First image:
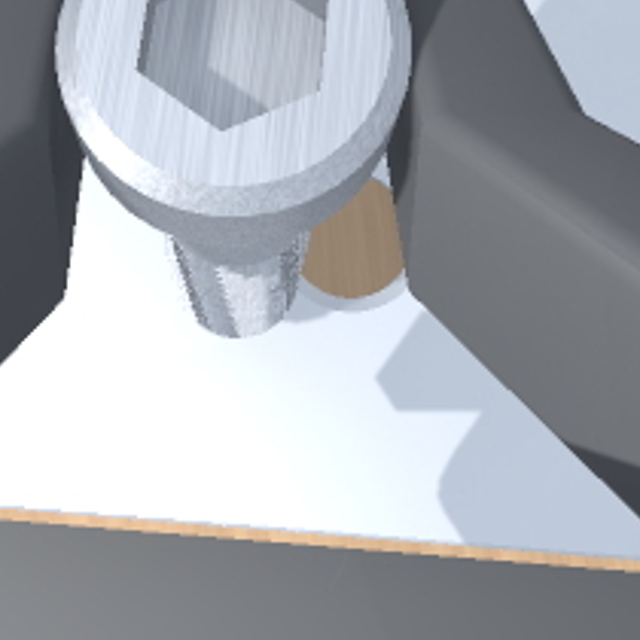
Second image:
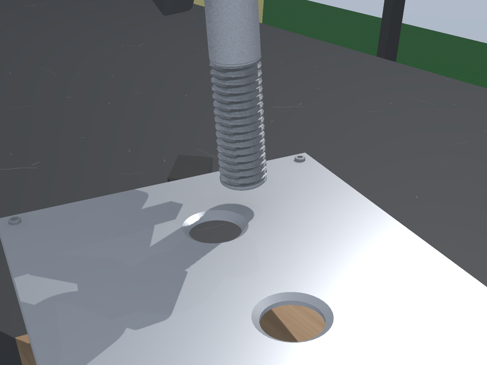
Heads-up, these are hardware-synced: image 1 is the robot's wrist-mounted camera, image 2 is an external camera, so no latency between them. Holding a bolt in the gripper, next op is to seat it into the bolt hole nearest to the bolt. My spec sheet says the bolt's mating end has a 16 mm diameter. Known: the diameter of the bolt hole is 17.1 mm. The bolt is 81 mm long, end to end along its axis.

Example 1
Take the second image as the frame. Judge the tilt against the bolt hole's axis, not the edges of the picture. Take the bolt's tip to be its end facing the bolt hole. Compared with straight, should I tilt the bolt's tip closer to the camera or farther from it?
Closer to the camera.
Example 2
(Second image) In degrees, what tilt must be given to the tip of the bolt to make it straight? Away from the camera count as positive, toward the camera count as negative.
-2°
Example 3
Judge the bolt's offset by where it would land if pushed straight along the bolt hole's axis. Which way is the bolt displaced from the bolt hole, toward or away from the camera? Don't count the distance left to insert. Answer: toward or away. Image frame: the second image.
away
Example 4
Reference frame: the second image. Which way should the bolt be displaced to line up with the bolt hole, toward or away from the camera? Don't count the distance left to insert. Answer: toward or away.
toward
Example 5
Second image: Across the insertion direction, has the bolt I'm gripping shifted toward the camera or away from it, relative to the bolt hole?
It has shifted away from the camera.
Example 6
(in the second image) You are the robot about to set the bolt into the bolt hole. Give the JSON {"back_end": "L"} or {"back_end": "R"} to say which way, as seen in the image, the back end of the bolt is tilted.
{"back_end": "L"}
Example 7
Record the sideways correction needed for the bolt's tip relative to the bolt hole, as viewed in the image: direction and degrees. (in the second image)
Left, 2°
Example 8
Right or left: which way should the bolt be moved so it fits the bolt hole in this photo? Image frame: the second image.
left
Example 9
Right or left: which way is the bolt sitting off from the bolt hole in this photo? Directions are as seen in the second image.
right
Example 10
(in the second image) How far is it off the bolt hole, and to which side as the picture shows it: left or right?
9.6 mm to the right
